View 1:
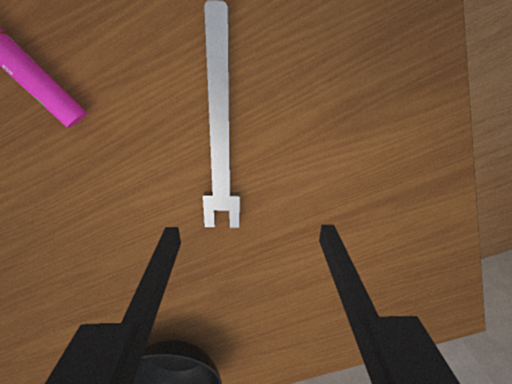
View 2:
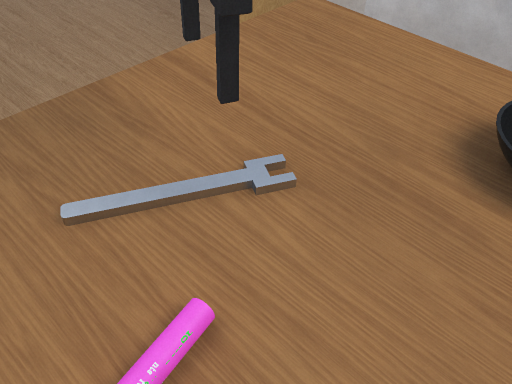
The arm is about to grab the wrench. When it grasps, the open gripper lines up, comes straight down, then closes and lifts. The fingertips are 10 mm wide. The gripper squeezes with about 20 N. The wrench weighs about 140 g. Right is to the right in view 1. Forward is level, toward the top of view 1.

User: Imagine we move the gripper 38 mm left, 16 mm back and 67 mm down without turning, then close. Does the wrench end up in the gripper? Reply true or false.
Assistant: false

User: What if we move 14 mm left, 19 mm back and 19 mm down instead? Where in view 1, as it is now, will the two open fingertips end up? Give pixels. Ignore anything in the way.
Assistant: (168, 239) and (285, 237)

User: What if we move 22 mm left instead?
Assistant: (137, 234) and (277, 232)

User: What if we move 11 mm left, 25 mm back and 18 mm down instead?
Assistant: (174, 248) and (290, 246)

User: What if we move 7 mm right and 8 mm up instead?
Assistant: (190, 244) and (336, 241)
